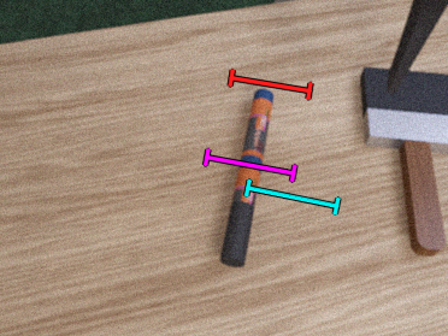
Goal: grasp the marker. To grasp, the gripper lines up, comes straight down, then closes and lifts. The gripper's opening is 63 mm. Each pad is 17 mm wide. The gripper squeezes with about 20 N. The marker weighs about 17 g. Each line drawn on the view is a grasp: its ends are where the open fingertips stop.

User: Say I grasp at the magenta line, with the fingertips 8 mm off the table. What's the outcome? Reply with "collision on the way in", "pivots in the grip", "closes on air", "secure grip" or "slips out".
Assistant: secure grip
